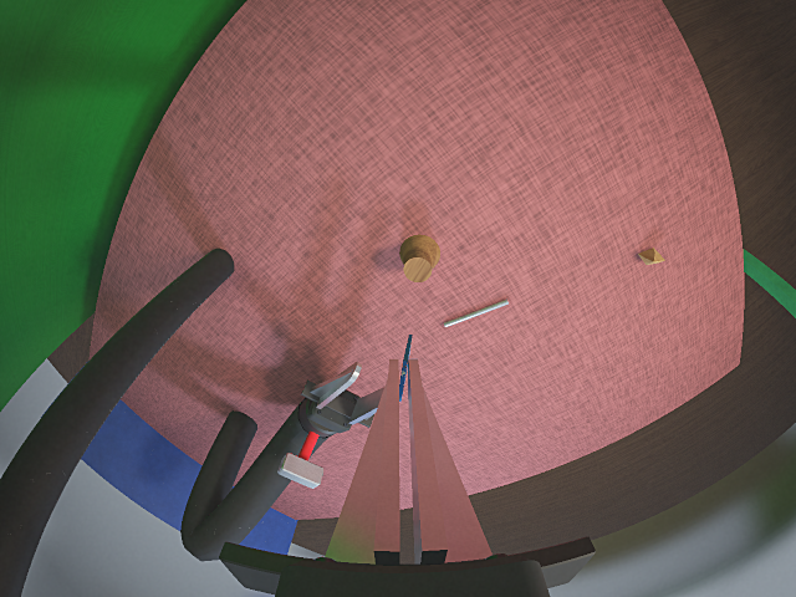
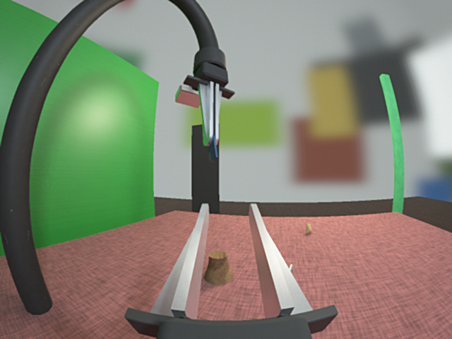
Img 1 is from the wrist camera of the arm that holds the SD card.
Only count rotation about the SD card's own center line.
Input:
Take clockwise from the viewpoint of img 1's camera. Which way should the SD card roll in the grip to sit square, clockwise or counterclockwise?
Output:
counterclockwise

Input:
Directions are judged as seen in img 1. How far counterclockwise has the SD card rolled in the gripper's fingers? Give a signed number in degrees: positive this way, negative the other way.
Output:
-7.0

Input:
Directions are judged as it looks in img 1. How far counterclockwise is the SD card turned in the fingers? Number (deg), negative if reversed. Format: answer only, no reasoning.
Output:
-7.0

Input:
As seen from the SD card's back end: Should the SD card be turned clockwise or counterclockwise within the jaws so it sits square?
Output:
counterclockwise
